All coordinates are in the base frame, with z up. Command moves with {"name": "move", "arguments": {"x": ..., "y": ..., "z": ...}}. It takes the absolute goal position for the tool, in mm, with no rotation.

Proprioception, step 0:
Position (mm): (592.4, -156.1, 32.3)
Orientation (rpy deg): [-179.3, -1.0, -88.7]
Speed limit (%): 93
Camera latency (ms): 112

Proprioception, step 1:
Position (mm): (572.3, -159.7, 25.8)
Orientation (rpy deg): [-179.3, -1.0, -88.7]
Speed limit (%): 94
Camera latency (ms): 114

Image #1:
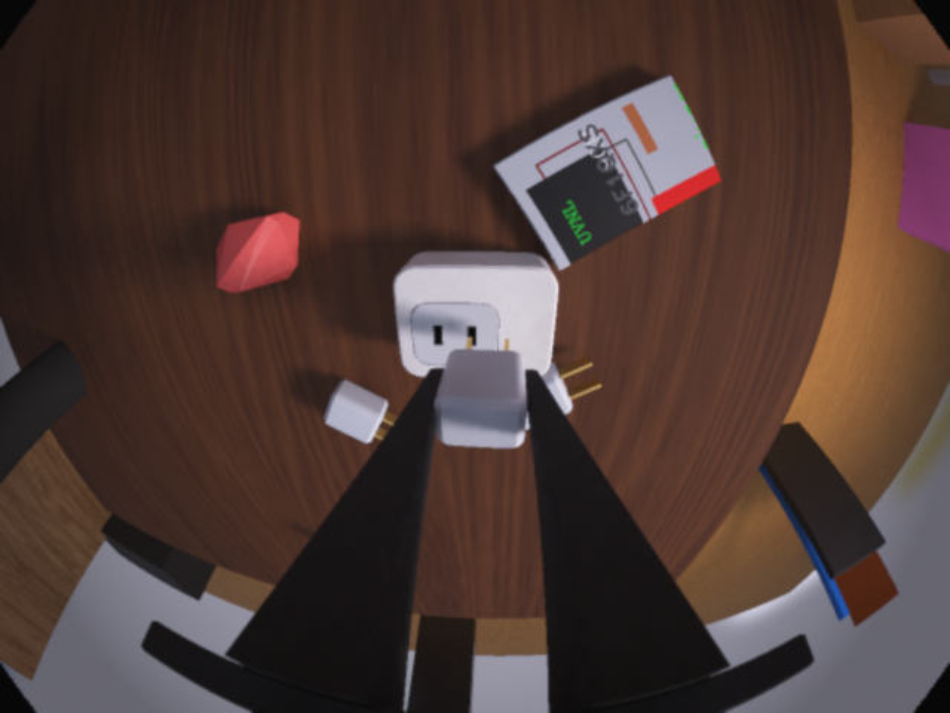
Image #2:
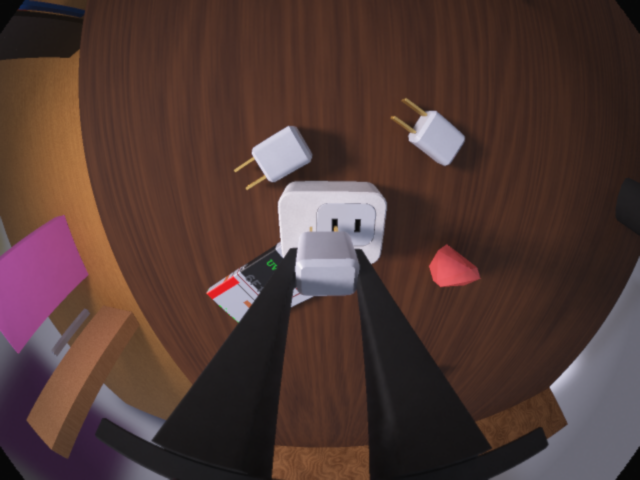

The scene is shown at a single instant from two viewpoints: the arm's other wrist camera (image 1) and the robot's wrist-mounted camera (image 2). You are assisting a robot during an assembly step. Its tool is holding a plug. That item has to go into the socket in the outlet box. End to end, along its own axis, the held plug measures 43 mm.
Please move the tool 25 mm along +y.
{"name": "move", "arguments": {"x": 572.3, "y": -134.7, "z": 25.8}}
